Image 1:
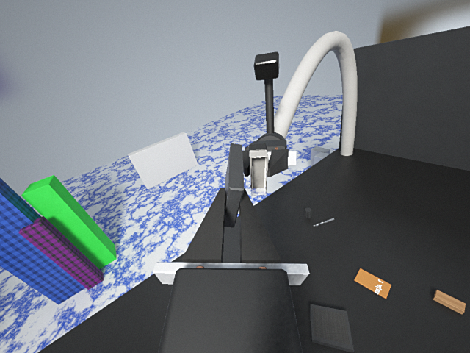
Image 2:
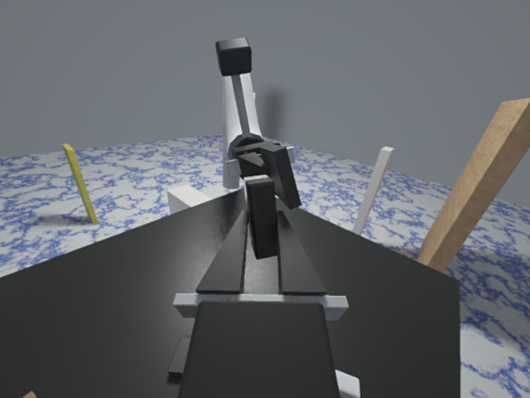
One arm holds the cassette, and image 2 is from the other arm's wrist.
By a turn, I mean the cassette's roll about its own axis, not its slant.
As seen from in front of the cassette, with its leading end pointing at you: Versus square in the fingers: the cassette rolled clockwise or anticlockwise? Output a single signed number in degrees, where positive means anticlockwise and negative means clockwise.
+7

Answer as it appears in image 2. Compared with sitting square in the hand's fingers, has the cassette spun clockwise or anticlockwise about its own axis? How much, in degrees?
anticlockwise, 7°
